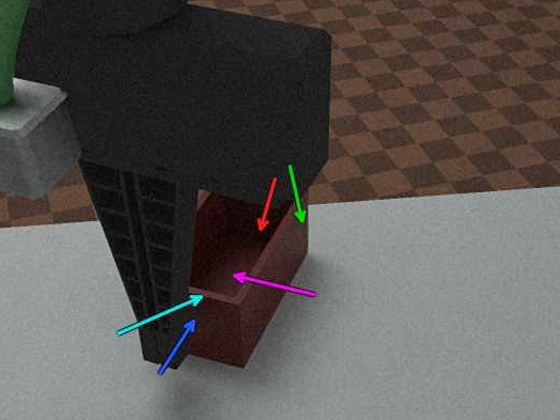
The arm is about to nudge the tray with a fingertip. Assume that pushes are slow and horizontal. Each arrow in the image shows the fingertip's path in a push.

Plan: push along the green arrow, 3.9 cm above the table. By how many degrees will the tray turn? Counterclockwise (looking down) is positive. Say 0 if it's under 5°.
-21

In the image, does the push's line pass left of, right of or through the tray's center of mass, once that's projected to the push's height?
Right of it

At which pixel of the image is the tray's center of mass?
[230, 270]

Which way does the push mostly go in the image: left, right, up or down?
down

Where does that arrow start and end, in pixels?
From [290, 166] to [302, 220]
